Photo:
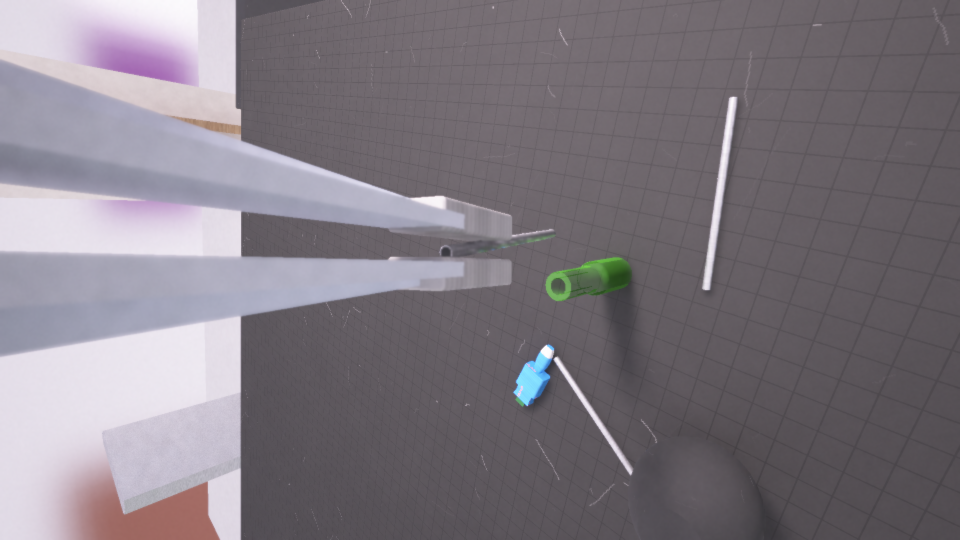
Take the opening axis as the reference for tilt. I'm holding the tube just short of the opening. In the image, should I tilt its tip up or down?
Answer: Down
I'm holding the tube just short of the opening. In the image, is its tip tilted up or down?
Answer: Up
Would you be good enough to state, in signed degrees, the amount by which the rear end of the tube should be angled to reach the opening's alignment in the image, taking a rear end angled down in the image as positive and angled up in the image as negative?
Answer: -4°
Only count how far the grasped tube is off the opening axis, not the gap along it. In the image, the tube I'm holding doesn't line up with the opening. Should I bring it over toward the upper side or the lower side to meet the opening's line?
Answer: lower
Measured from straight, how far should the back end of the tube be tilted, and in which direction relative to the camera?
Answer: 15°, away from the camera
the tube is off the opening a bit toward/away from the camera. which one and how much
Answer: toward, 5.3 mm
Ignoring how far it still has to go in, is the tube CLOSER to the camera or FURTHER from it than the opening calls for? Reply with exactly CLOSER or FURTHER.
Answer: CLOSER
